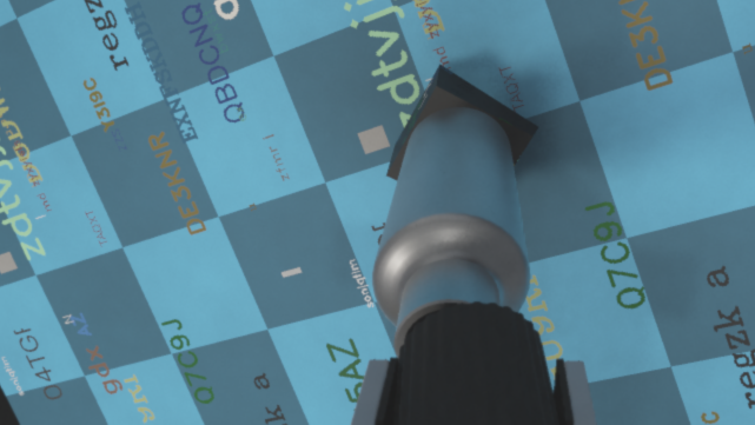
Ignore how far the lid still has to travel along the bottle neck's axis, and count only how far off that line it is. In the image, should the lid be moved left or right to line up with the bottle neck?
Left
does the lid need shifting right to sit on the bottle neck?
no
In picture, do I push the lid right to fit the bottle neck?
No
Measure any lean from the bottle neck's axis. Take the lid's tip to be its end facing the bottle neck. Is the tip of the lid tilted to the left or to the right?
The tip is tilted to the left.
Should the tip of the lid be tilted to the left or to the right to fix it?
The tip should be tilted to the right.
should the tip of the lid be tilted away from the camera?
yes
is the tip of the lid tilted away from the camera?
no
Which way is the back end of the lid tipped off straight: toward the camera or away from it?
The back end is tipped away from the camera.
